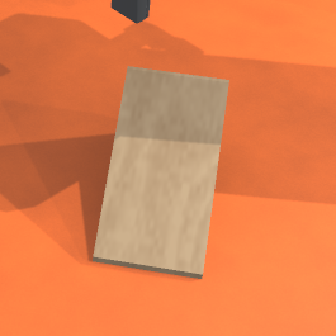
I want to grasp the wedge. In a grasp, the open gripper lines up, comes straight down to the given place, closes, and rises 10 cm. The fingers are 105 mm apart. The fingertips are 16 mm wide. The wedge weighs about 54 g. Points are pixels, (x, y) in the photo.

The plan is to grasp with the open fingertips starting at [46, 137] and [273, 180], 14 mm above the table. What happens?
It's held firmly, and lifts cleanly.
